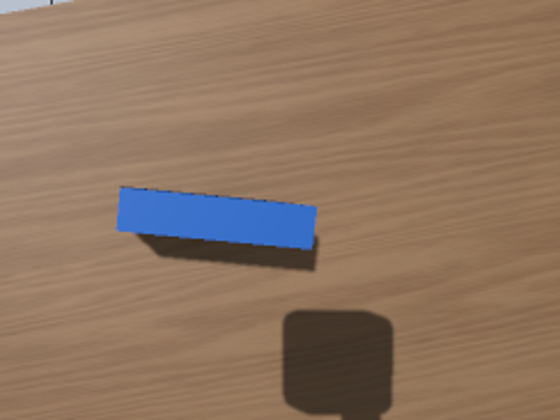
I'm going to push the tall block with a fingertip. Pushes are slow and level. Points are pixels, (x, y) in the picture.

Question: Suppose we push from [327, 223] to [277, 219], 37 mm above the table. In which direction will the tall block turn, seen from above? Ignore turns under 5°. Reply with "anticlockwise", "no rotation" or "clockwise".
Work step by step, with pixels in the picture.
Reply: In the picture, it goes mostly left.
The center of mass is at [203, 213].
The push's line passes through the center of mass.
Pushing left, through the center of mass, slides it with almost no turn.
Answer: no rotation
